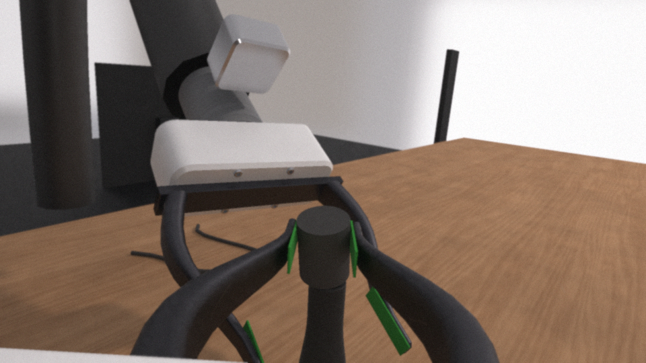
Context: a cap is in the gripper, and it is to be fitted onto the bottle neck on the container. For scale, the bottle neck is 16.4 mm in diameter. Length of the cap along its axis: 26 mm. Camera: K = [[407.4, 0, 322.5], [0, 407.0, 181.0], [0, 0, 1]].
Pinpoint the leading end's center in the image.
(324, 272)

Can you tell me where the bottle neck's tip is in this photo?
(327, 280)

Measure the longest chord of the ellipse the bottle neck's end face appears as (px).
38 px

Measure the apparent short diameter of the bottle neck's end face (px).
20 px

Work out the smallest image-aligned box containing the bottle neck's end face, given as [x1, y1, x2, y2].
[308, 270, 346, 291]

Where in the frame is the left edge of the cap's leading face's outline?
(299, 271)

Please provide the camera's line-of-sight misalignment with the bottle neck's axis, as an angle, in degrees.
58°

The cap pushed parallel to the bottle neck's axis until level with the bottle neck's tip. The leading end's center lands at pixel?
(323, 286)

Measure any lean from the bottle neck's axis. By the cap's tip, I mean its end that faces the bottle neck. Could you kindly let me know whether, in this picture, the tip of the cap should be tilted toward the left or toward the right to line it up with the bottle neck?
The tip should be tilted toward the left.

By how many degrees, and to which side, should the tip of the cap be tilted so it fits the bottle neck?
4° to the left

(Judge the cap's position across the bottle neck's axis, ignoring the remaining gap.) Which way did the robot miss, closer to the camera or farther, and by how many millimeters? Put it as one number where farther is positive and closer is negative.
-5.2 mm

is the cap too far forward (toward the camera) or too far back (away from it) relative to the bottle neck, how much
too far forward, 5.2 mm

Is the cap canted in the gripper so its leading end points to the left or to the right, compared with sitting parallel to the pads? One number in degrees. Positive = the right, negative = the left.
4

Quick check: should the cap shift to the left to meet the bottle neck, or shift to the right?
It should shift to the right.

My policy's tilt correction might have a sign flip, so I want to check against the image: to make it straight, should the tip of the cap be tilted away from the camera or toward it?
The tip should be tilted toward the camera.

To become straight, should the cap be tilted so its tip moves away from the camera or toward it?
It should be tilted so its tip moves toward the camera.

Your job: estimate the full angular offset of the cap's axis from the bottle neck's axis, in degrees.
10°
